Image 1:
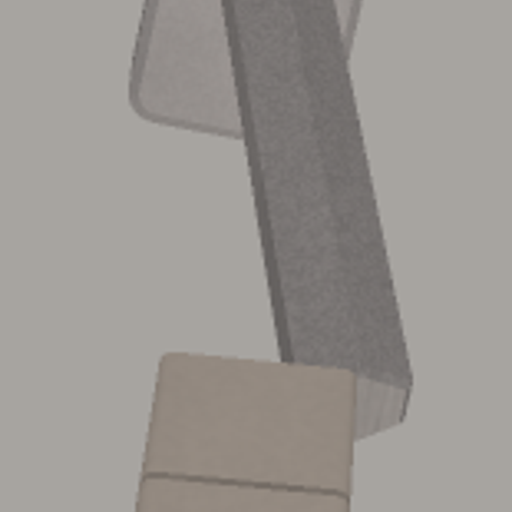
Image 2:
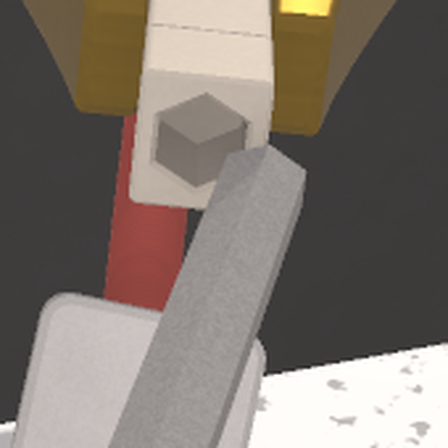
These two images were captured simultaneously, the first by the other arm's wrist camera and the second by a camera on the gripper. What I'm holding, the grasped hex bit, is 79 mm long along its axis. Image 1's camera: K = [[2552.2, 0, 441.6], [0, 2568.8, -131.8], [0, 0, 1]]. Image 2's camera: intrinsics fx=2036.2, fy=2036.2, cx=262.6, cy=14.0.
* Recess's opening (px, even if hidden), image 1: (250, 442)
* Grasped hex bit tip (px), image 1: (353, 411)
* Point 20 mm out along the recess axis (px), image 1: (272, 248)
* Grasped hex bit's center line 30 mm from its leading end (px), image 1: (287, 56)
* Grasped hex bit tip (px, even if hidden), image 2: (266, 176)
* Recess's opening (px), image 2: (201, 144)
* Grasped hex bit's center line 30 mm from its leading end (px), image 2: (178, 408)
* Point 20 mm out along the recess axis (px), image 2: (197, 246)
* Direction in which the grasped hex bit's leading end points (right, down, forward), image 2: [0.23, -0.55, 0.80]
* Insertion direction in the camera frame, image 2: [-0.02, -0.36, 0.93]
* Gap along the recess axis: 1.9 mm
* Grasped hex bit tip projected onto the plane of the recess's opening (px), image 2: (265, 167)
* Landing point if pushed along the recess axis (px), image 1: (352, 431)
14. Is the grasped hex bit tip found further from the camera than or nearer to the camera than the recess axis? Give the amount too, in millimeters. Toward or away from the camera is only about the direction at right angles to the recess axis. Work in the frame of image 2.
Further, 2.4 mm
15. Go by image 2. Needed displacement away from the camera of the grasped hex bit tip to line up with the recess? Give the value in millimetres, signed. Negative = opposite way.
-2.4
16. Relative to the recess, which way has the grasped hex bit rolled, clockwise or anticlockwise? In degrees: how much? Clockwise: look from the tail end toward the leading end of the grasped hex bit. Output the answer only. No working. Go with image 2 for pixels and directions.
0.0°
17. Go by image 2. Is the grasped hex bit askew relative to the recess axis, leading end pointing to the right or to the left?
Right
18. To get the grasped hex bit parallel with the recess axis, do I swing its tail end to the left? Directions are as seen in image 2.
No
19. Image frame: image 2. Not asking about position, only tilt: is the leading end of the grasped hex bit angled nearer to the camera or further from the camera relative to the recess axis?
Nearer
